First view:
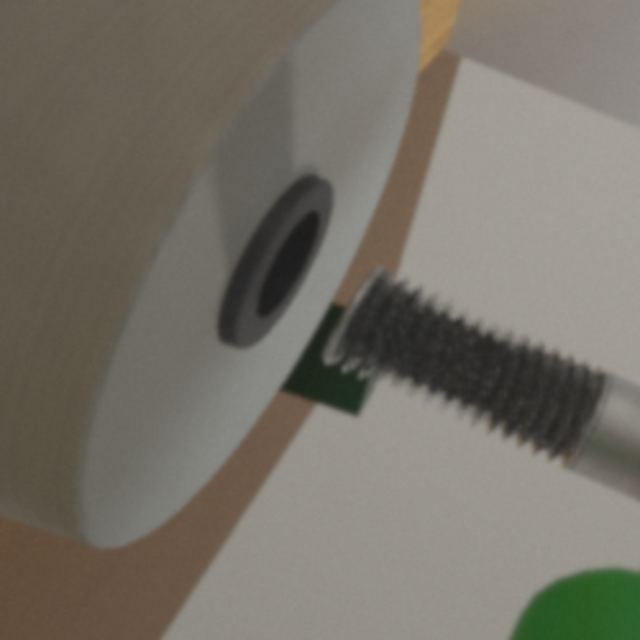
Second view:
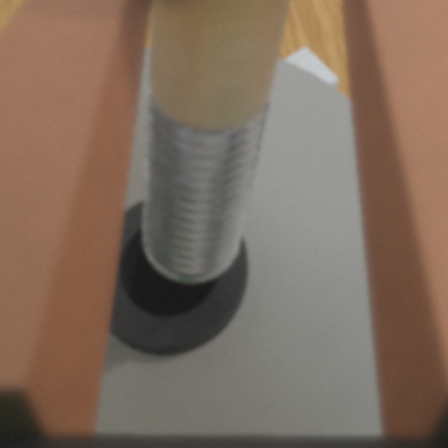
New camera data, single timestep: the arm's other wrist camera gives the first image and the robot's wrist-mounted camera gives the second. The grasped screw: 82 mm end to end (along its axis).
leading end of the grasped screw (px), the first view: (351, 311)
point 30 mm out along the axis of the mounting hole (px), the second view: (159, 163)
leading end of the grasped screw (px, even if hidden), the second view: (191, 234)
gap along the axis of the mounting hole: 10.7 mm
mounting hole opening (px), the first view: (289, 263)
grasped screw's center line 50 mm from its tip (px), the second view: (218, 19)
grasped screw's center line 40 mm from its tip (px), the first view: (590, 420)
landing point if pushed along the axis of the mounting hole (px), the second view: (193, 266)
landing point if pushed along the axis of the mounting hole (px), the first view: (282, 286)
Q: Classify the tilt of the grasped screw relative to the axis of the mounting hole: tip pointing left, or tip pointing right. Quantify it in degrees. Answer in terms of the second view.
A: left, 6°
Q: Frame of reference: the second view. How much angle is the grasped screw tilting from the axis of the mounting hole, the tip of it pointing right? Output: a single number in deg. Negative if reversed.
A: -6
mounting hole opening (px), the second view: (170, 263)
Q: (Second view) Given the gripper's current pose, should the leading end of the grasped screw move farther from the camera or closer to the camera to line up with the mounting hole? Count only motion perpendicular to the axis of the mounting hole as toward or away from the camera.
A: farther
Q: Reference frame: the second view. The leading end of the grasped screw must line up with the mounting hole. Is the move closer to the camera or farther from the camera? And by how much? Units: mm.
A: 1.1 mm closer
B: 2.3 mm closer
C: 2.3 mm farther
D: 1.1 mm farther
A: D
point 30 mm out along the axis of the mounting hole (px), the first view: (482, 334)
